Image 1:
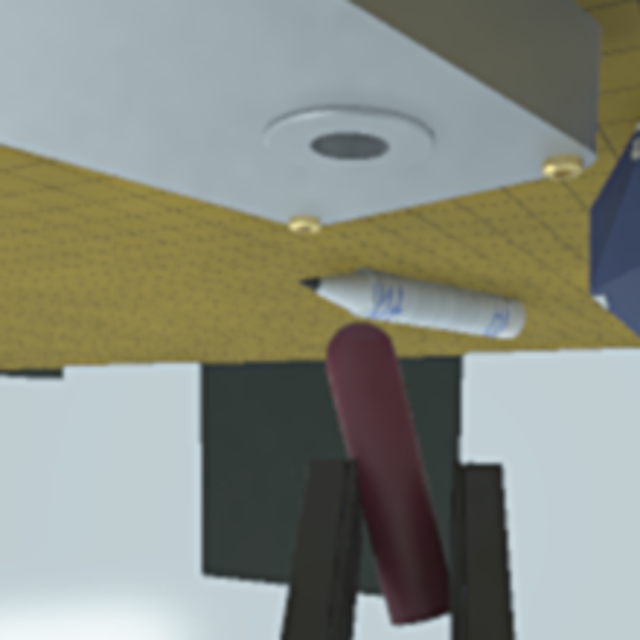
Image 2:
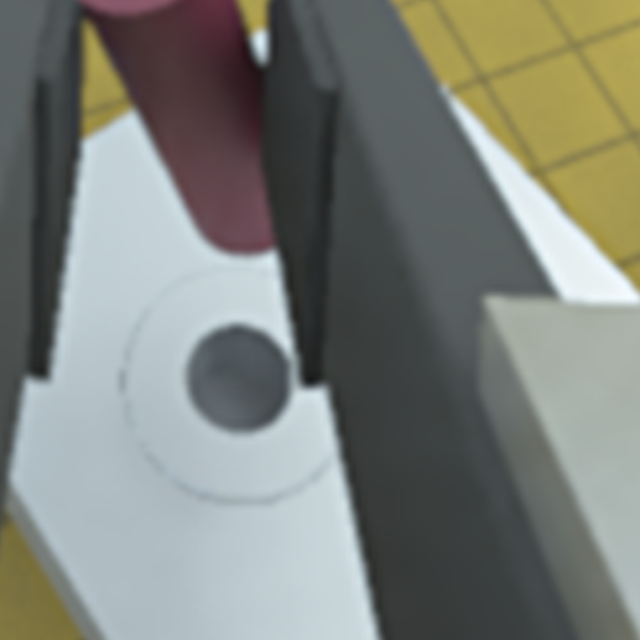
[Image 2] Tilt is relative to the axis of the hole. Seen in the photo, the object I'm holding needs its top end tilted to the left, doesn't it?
No

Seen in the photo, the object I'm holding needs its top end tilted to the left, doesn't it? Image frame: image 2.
No

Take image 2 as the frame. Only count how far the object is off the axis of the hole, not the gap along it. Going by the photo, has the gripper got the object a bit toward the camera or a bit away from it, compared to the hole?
A bit away from the camera, 7 mm.

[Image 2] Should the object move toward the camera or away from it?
toward

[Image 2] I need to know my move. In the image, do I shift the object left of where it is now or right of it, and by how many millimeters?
Right of it, 1 mm

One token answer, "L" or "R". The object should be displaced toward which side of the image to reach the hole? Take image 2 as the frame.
R

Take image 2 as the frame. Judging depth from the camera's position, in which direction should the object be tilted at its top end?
Away from the camera's position

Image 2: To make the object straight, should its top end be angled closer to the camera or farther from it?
It should be angled farther from the camera.
